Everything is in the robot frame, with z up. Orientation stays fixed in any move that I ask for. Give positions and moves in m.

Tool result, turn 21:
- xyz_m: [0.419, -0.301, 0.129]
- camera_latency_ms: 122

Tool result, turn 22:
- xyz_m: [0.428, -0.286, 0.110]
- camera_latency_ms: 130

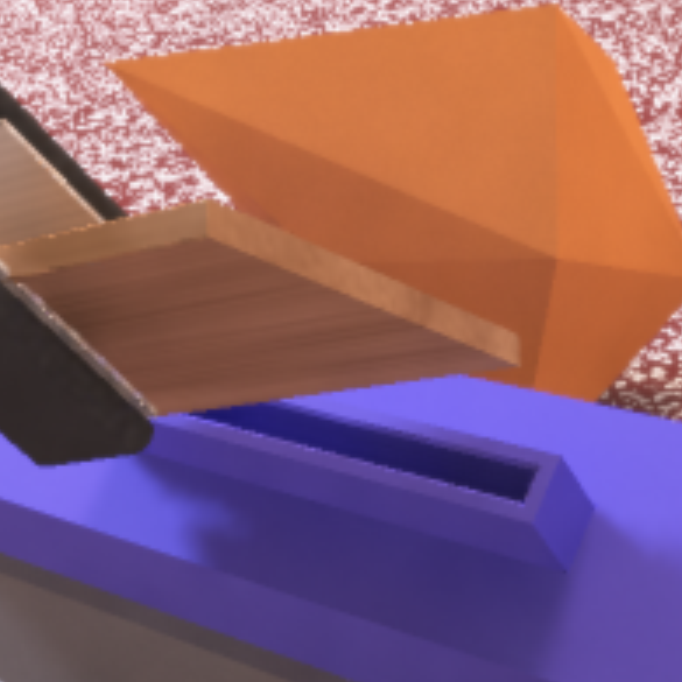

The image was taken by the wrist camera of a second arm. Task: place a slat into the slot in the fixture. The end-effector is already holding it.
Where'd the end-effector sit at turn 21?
[0.419, -0.301, 0.129]

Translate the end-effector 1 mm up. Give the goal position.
[0.428, -0.286, 0.111]
